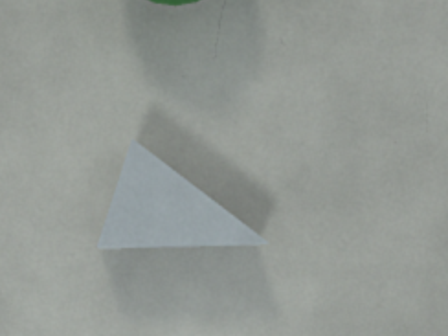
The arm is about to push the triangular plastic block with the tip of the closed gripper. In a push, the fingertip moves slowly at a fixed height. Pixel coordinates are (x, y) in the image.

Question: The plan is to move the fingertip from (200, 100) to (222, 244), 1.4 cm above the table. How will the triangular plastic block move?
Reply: It slides, and turns clockwise by about 35° (seen from above).

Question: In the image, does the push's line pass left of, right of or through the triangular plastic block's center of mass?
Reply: Right of it

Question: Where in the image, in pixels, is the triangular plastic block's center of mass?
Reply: (164, 212)

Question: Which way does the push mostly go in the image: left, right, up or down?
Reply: down
